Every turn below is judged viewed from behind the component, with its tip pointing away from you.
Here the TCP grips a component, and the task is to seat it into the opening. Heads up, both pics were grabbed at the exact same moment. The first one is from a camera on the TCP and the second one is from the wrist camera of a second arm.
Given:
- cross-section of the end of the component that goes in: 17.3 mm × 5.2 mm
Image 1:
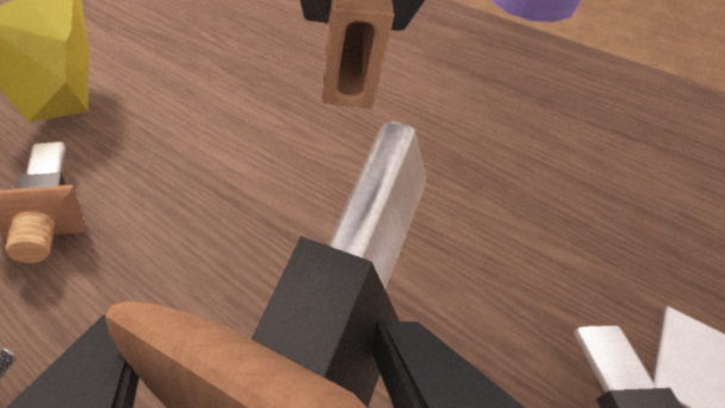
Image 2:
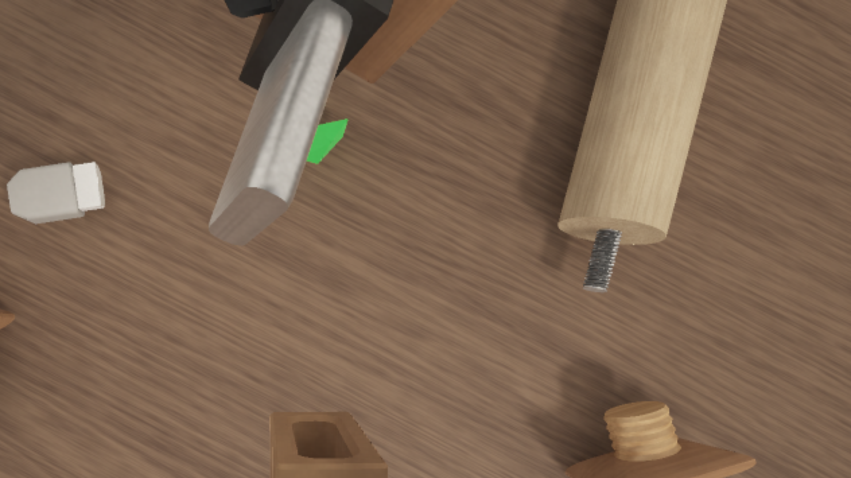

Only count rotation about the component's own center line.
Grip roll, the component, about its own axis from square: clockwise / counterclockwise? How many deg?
counterclockwise, 27°
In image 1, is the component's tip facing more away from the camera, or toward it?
away
